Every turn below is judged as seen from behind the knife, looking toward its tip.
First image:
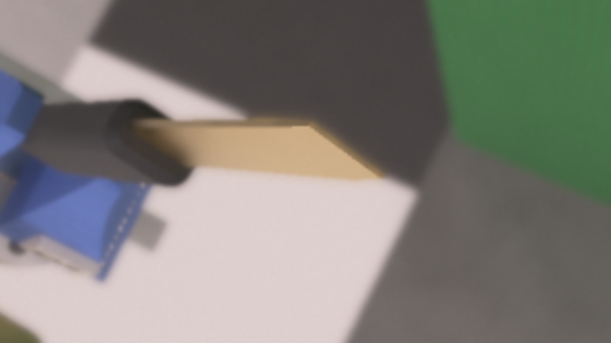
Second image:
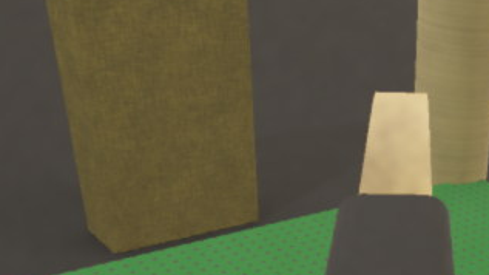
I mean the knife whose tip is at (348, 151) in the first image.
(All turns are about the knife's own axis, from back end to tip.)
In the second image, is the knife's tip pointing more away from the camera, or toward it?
away

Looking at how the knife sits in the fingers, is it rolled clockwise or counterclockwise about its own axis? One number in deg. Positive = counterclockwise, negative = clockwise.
4

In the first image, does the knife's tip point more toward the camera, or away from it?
toward
